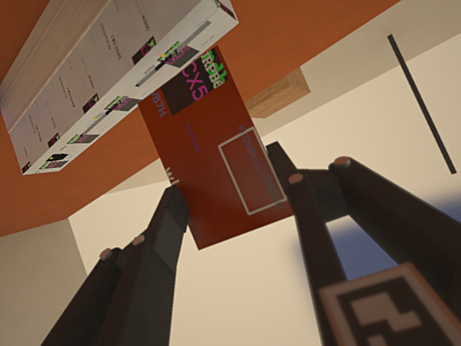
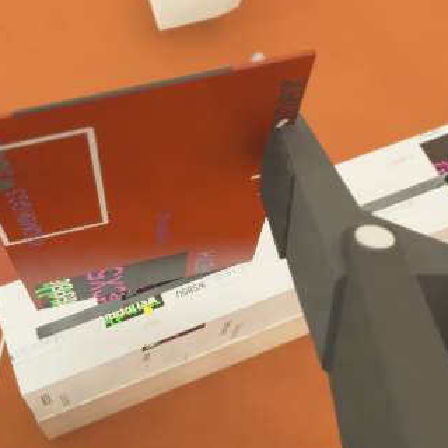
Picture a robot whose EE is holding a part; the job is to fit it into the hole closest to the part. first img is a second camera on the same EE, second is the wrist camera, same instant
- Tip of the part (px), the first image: [174, 76]
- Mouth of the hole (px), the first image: [169, 57]
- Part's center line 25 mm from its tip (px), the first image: [193, 120]
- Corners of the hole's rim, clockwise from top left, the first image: [134, 86], [207, 20], [211, 22], [139, 86]
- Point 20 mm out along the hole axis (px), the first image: [182, 92]
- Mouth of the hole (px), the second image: [141, 294]
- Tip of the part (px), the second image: [145, 284]
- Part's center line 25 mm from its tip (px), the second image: [143, 246]
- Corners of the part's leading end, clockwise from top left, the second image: [42, 306], [245, 259], [247, 262], [42, 309]
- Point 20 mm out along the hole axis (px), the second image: [143, 268]
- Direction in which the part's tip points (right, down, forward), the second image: [0.03, 0.50, 0.87]
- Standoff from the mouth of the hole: 10.6 mm
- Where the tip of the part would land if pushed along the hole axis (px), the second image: [144, 297]
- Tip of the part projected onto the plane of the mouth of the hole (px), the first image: [167, 57]
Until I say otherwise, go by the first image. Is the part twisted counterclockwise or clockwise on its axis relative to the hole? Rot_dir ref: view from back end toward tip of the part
Clockwise
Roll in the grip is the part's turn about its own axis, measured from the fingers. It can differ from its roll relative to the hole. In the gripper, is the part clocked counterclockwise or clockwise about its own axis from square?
Counterclockwise
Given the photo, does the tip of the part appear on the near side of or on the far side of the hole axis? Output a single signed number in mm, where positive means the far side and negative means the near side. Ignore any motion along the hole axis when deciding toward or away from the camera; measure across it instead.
-0.5
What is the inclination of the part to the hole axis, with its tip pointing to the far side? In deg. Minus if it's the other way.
1
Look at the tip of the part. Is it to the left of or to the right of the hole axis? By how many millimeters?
1.0 mm left
